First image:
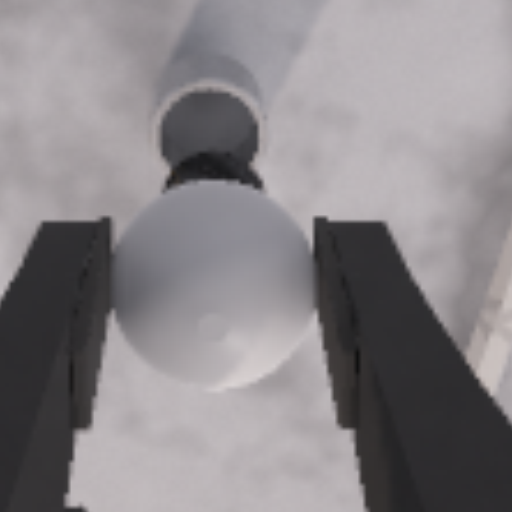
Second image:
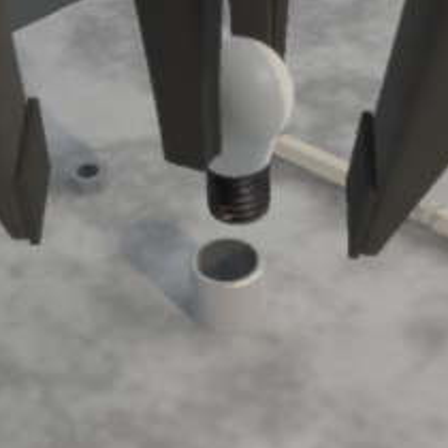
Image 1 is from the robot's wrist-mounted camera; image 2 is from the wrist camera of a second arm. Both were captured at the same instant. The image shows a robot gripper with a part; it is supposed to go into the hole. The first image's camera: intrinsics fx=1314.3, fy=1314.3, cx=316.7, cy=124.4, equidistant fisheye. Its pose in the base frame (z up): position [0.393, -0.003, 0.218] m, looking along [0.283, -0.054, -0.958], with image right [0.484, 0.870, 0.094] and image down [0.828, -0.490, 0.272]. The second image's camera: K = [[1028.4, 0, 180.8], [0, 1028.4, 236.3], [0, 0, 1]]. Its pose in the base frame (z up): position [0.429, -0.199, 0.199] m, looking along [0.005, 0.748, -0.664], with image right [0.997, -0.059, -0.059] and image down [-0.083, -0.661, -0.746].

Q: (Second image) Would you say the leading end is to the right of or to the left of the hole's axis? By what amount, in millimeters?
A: Right, 3 mm
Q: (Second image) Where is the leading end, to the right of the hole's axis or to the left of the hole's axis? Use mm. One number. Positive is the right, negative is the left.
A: 3
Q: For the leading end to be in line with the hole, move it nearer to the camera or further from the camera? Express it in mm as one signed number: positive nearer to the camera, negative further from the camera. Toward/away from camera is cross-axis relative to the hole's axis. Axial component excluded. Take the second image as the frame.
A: -1
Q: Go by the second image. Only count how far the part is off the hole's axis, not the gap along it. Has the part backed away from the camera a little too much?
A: No
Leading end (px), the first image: (213, 198)
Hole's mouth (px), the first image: (209, 137)
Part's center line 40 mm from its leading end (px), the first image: (213, 326)
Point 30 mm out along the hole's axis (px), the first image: (212, 207)
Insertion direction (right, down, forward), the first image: [-0.09, -0.27, 0.96]
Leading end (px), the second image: (238, 205)
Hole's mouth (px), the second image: (226, 259)
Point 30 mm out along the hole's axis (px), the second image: (222, 155)
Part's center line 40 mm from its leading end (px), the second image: (233, 47)
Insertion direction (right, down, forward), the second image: [0.06, 0.75, 0.66]
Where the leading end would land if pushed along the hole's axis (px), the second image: (240, 263)
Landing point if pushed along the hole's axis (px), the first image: (210, 160)
